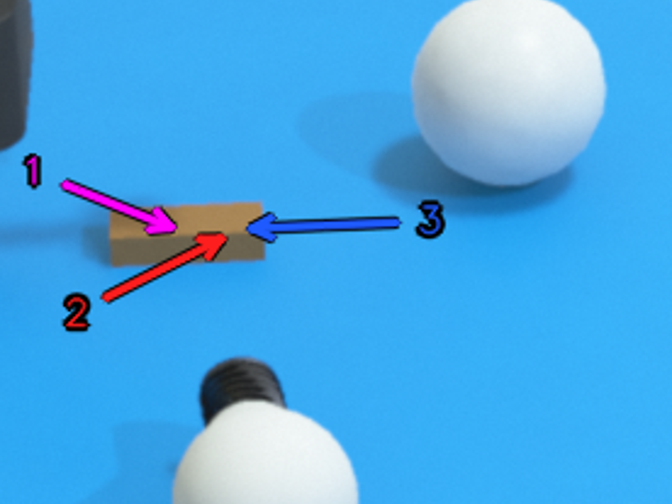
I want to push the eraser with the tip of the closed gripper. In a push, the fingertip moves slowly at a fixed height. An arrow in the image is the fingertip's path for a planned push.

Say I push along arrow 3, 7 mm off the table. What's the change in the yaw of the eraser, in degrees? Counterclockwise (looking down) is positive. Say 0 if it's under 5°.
0
